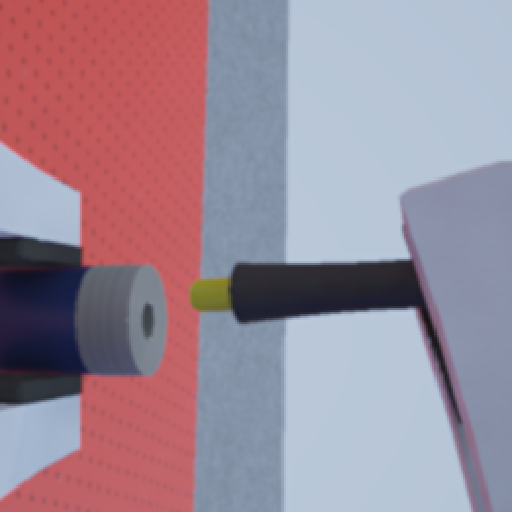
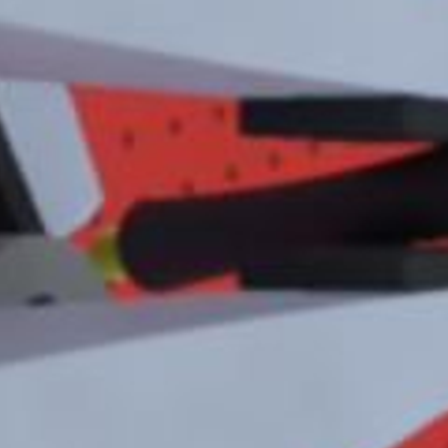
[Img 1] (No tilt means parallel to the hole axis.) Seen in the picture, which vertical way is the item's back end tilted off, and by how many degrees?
Up, 3°
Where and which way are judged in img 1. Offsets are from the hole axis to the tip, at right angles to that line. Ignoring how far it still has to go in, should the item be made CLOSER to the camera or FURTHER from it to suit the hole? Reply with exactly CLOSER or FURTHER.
FURTHER
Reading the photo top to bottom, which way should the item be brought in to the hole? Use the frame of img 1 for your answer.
Toward the bottom
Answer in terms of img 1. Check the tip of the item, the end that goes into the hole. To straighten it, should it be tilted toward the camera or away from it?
Toward the camera
